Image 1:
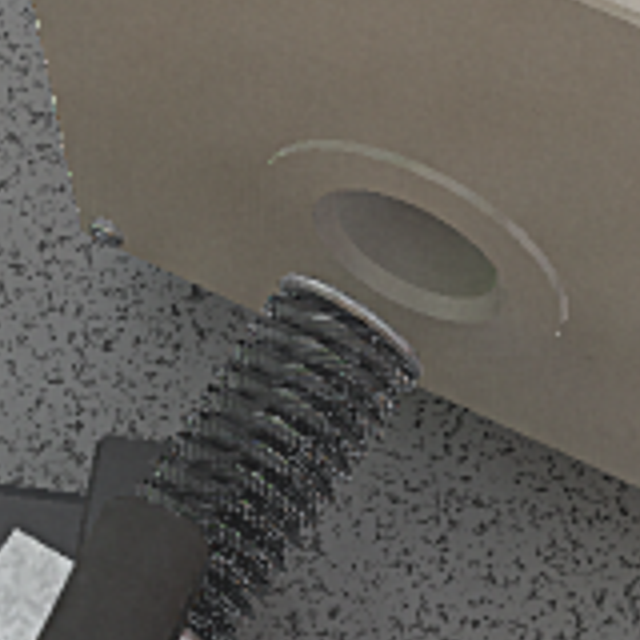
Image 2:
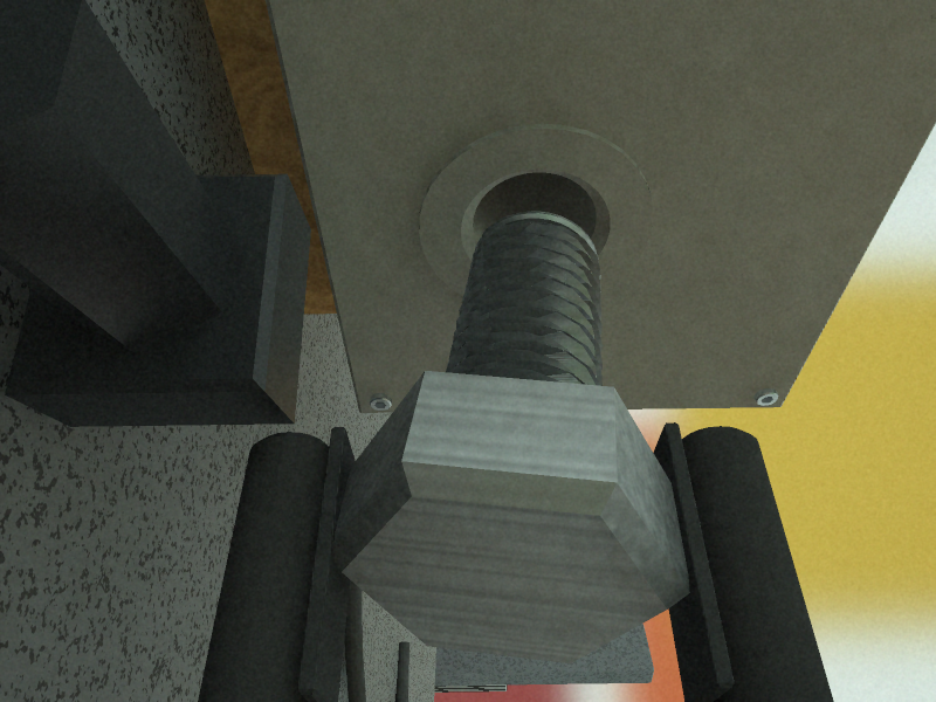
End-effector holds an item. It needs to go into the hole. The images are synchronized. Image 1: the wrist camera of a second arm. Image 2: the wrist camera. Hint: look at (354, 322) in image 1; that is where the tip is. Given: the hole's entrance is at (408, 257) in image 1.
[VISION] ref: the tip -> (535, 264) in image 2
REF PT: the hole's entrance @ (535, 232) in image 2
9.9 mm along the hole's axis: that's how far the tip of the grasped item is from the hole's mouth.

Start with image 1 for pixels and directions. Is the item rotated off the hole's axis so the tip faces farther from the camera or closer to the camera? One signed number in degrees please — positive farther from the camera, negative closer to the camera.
-9

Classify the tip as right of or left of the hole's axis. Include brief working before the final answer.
Tip at (354, 322), hole at (408, 257)
Gap along the axis ≈ 9.9 mm
Pushed straight in, it lands at (392, 253)
Its miss has a component of 15.3 px left
Scale that way ≈ 8.69 px/mm
Offset = 15.3 / 8.69 = 1.8 mm
So: Left

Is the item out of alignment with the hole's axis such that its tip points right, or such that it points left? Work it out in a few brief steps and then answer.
Tip at (354, 322)
20 mm back along its center line: (255, 464)
If it were straight, that would be at (273, 468)
The difference has a component of 17.9 px left
At about 8.97 px/mm, that's 17.9 / 8.97 = 2.0 mm
Its tail end leans asin(2.0 / 20) = 6° that way, so its tip points right
So: Right

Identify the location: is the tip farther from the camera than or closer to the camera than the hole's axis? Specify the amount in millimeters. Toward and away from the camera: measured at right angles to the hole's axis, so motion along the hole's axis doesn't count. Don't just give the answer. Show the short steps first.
Image 1: tip at (354, 322), hole at (408, 257)
Image 2: tip at (535, 264), hole at (535, 232)
Let g be the gap along the axis, d the offset away from image 1's camera, and s the offset to the right in image 1
s ≈ -1.8 mm
In image 1 it looks 9.4 mm out along the axis: 0.9 g + 0.44 d = 9.4
In image 2 it looks -0.4 mm across the axis (right is positive): -0.95 d - 0.33 s = -0.4
Solving: g = 9.9 mm, d = 1.0 mm
So: Farther, 1.0 mm
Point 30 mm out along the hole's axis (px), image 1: (288, 473)
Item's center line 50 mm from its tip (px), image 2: (505, 546)
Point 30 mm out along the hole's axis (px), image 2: (549, 373)
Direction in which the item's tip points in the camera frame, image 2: [0.12, -0.66, 0.74]
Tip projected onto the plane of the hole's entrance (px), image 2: (531, 223)

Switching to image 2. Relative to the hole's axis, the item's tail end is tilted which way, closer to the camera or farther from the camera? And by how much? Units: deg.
Closer, 8°

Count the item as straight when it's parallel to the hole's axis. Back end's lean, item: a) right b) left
b

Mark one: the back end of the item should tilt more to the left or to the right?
right
